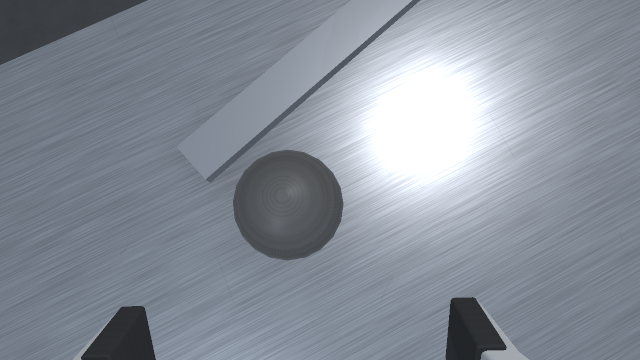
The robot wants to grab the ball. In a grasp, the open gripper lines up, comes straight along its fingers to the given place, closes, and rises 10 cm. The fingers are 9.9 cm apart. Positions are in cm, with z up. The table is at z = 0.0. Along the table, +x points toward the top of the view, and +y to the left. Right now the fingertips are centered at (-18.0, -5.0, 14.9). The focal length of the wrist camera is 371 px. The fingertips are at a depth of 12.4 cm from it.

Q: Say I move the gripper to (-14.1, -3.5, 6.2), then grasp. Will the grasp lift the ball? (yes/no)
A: no
